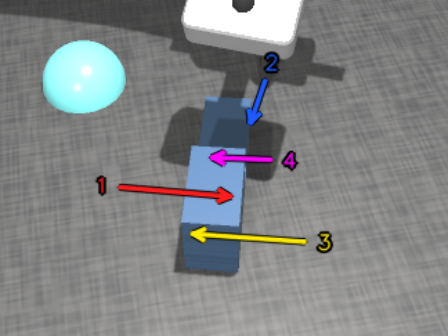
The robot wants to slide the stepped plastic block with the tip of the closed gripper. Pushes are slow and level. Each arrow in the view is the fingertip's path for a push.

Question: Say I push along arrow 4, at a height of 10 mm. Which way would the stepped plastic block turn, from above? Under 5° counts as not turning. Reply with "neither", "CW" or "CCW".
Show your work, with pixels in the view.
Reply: The push goes from (270, 159) to (212, 157).
In the view, it goes mostly left.
The center of mass is at (217, 191). Projected to the push's height, it's at (217, 201).
The push's line passes above the center of mass.
Pushing left, above the center of mass, turns it counterclockwise.
Answer: CCW
